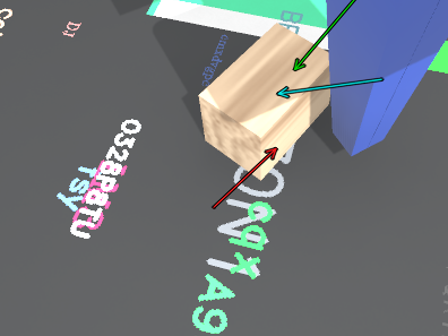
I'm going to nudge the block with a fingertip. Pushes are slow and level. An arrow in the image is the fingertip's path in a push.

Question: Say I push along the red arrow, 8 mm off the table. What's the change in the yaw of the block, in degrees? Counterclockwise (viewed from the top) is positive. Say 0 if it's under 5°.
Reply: 21
